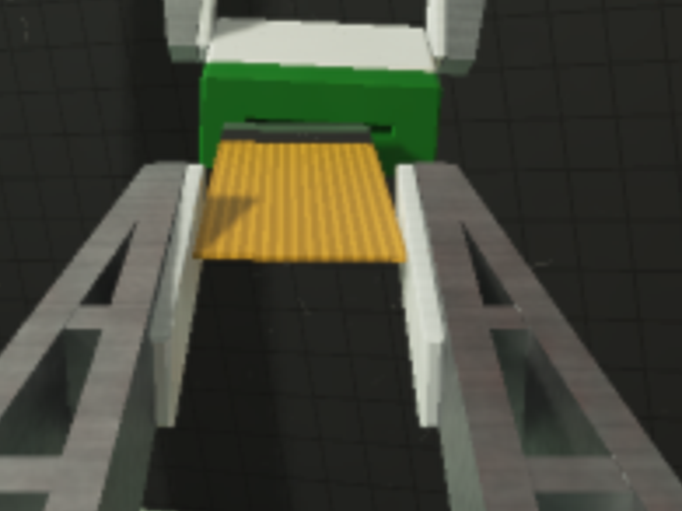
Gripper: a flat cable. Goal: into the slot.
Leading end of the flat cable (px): [296, 126]
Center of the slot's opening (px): [319, 128]
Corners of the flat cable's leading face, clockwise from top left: [224, 122], [367, 125], [367, 131], [224, 128]
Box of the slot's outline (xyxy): [246, 119, 392, 136]
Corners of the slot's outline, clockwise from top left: [246, 119], [392, 126], [392, 136], [246, 129]
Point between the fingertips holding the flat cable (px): [300, 200]
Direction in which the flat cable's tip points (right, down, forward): [-0.03, -0.10, 0.99]
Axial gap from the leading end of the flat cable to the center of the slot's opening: 2.5 mm
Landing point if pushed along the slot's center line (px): [296, 119]
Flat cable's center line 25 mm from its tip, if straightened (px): [292, 222]
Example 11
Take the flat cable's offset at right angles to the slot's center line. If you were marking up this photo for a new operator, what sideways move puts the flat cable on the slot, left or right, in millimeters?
Right, 3.1 mm
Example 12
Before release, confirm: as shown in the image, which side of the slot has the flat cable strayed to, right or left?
Left
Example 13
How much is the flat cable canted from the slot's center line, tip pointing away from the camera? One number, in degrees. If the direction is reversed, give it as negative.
12
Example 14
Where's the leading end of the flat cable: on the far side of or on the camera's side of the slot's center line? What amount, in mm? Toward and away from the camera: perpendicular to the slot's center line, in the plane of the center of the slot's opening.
1.3 mm to the camera's side
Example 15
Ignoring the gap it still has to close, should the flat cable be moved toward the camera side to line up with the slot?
No
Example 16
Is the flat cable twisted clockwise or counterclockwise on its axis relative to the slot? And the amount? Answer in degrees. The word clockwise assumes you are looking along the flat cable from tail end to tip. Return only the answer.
2 degrees counterclockwise
